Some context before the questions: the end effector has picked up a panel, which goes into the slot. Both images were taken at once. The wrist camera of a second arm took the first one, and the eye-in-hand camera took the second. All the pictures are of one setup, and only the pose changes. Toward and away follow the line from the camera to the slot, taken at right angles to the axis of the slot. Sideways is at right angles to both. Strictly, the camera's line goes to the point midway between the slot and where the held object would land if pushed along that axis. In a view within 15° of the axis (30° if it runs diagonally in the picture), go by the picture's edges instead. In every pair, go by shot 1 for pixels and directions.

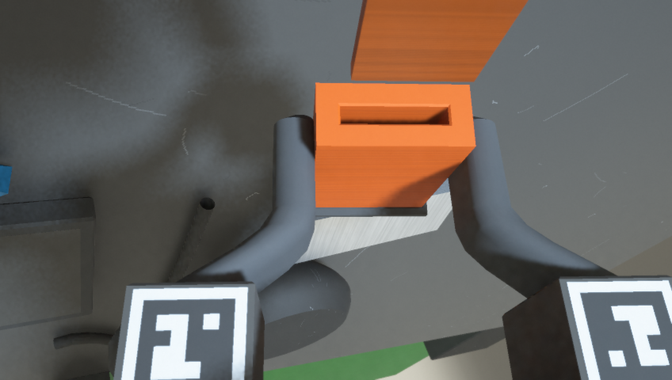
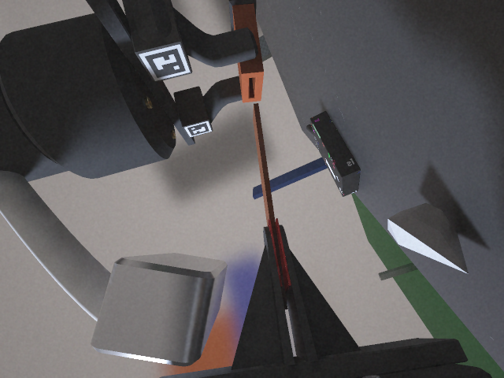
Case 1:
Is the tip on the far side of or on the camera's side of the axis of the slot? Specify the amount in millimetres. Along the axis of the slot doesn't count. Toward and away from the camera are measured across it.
0 mm
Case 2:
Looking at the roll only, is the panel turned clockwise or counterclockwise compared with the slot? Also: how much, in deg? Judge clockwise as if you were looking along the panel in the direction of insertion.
0°
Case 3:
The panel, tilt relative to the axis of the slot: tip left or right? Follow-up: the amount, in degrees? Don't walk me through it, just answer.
0°
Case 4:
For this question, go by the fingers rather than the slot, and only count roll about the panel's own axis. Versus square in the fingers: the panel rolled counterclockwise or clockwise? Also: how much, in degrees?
0°
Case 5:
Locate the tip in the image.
(412, 74)
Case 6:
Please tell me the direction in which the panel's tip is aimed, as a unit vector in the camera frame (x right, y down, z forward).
[-0.07, 0.28, 0.96]

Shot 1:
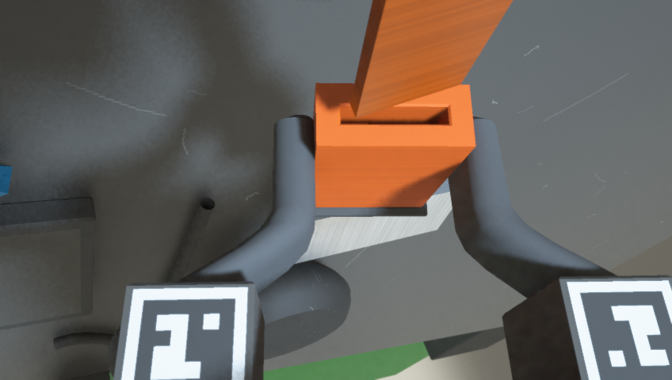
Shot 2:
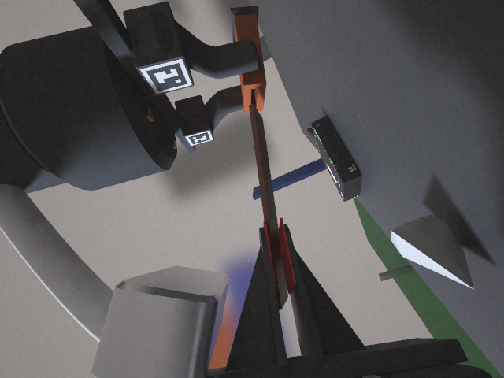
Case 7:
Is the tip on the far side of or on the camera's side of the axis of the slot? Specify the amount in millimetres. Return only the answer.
0 mm
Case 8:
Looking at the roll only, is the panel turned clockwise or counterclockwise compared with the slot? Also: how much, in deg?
counterclockwise, 19°
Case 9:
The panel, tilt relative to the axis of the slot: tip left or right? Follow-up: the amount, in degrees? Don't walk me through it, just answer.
0°
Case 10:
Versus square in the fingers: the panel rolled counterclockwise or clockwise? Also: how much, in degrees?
counterclockwise, 19°
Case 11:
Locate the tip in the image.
(405, 94)
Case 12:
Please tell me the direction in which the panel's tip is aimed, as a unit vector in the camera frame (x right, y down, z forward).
[-0.07, 0.28, 0.96]

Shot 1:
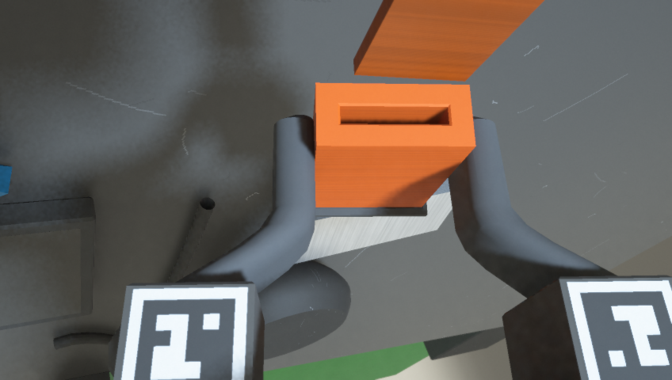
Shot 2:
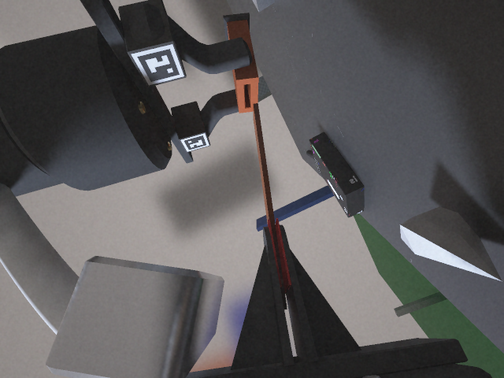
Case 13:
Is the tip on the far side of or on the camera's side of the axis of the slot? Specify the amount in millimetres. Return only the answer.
far side, 3 mm
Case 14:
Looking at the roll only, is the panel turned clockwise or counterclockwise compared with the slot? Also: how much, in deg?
counterclockwise, 2°
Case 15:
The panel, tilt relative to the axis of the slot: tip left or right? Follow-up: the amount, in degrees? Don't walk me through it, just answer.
left, 8°
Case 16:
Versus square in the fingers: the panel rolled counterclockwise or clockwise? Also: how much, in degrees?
counterclockwise, 2°
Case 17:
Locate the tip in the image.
(409, 71)
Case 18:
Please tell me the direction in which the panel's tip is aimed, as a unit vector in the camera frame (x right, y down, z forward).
[-0.21, 0.26, 0.94]

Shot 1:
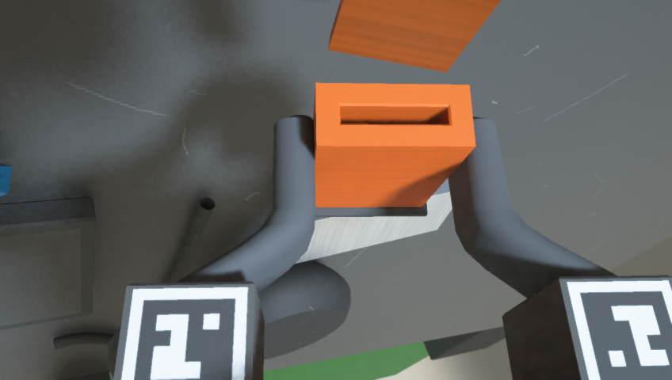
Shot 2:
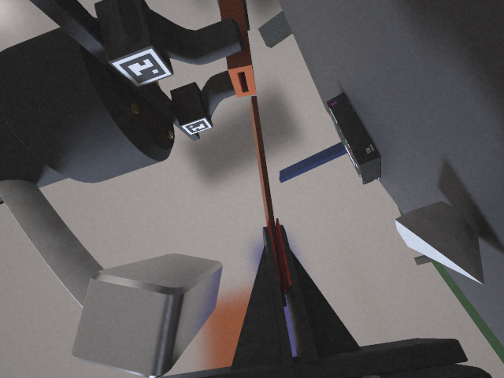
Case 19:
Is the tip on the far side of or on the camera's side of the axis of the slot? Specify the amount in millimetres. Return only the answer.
far side, 2 mm
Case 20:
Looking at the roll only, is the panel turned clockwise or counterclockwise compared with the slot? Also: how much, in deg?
clockwise, 8°
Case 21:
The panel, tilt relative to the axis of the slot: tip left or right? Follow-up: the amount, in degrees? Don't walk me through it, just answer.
left, 6°
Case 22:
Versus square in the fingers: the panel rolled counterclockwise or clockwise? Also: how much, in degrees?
0°
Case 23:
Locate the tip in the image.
(388, 54)
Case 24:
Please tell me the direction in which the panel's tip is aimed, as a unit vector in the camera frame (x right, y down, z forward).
[-0.17, 0.28, 0.94]

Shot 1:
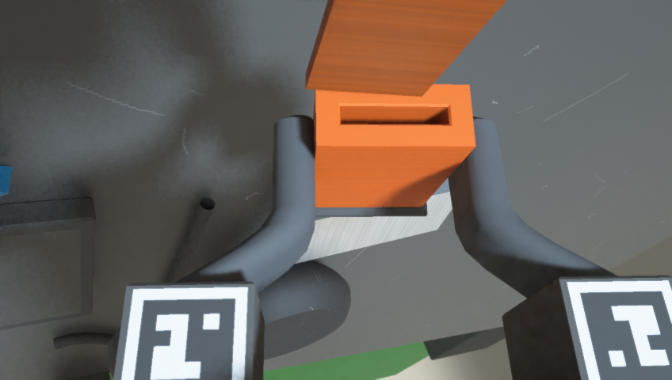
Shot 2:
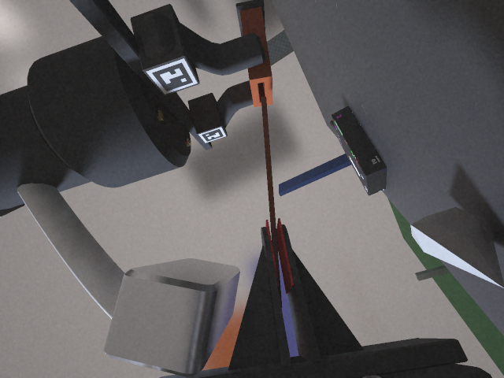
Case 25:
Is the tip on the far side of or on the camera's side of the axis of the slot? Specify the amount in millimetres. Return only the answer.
camera's side, 2 mm
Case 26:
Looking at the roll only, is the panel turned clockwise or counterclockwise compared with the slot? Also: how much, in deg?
0°
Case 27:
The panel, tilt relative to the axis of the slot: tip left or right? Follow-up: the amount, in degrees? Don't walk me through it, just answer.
left, 7°
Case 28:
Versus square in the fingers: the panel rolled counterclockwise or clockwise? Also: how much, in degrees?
counterclockwise, 7°
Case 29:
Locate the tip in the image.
(364, 85)
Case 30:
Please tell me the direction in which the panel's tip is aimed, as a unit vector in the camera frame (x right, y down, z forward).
[-0.18, 0.22, 0.96]
